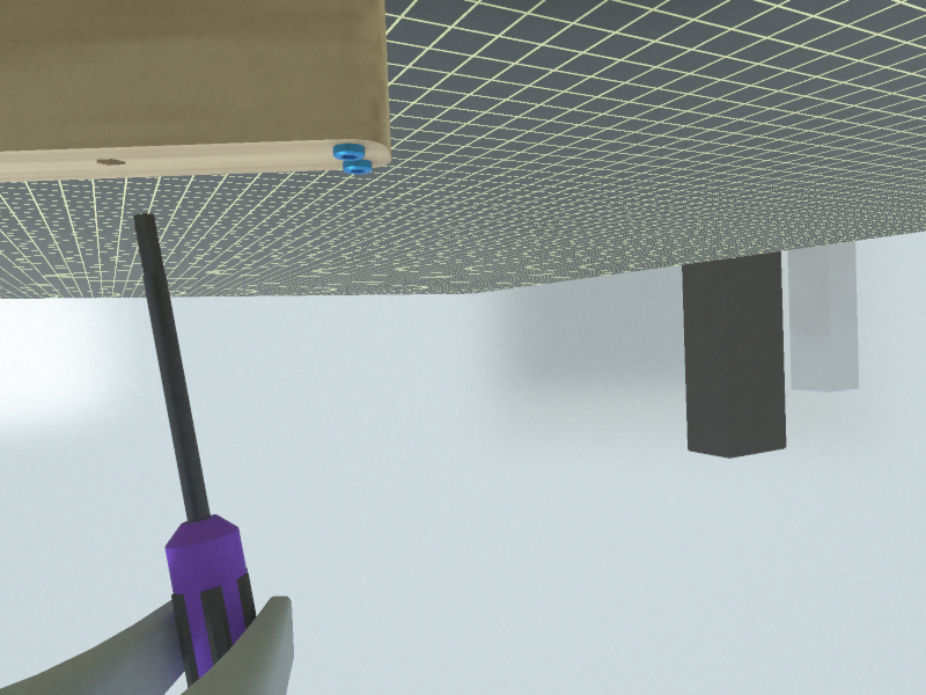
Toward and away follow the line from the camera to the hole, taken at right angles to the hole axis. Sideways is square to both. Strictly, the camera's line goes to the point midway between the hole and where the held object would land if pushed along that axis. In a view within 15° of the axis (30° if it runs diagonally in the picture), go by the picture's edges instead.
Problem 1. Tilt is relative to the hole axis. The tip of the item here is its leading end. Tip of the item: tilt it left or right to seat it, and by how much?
Right by 7°

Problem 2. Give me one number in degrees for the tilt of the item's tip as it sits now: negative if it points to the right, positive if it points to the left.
+7°

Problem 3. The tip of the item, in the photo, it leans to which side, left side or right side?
left

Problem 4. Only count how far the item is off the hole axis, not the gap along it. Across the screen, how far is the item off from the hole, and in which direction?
4 mm to the right

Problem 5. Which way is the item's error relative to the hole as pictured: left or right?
Right

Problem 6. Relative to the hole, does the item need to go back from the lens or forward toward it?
Forward toward the lens, 9 mm.

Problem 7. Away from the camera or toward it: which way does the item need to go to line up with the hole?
toward

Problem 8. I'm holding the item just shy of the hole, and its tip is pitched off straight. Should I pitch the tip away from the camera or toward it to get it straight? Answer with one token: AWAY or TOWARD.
TOWARD
